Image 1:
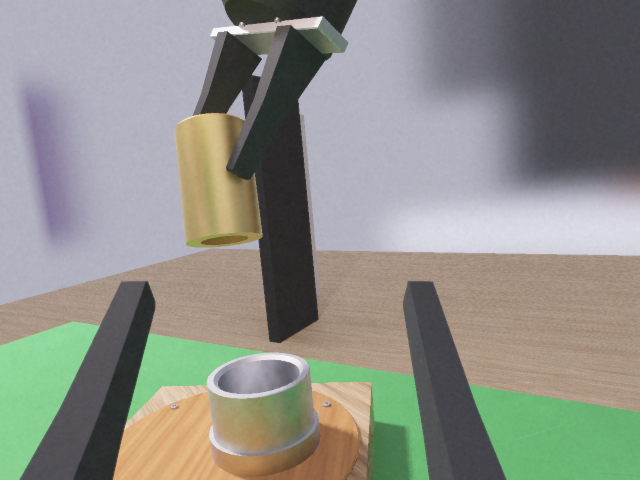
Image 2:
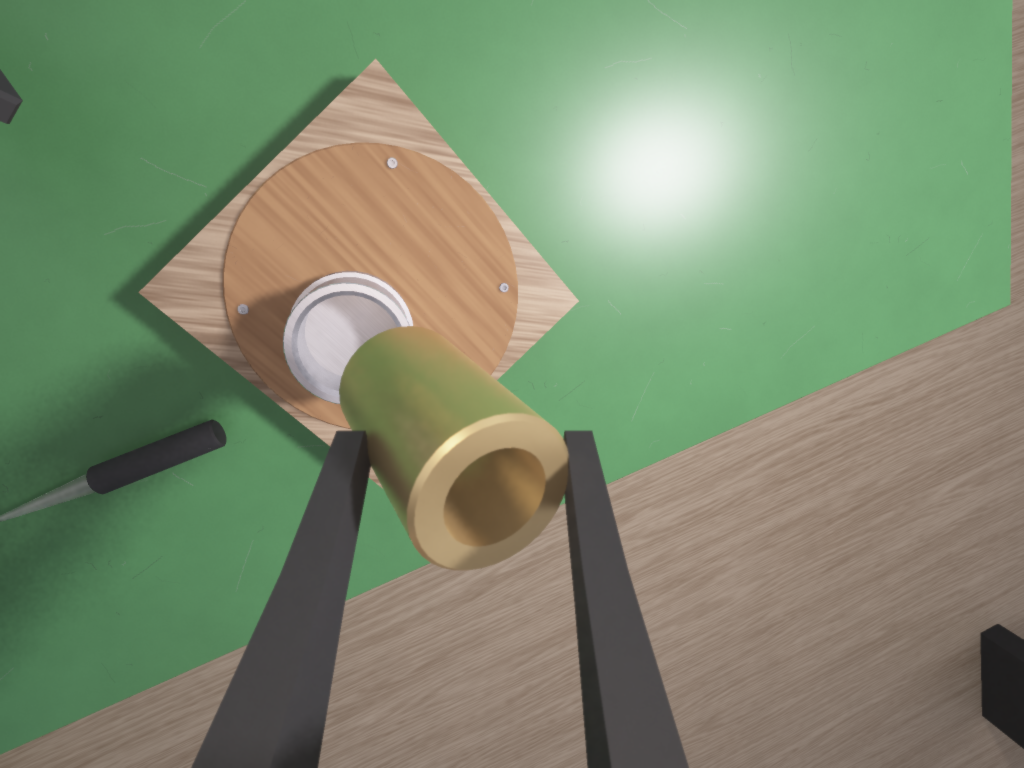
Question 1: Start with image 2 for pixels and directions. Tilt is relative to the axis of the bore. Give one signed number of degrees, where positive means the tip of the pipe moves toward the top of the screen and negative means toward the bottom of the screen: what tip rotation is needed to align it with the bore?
-8
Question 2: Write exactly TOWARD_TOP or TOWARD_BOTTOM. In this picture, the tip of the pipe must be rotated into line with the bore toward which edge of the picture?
TOWARD_BOTTOM
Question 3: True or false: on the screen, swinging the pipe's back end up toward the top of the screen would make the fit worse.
False
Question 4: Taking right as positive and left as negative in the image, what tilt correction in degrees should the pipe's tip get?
15°
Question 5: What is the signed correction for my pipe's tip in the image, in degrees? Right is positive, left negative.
15°
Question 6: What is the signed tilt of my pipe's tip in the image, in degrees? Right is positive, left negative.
-15°
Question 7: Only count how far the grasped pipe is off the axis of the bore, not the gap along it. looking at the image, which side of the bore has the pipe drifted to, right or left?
right
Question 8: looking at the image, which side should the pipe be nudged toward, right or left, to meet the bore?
left
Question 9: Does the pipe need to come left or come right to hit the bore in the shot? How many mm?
Left, 19 mm
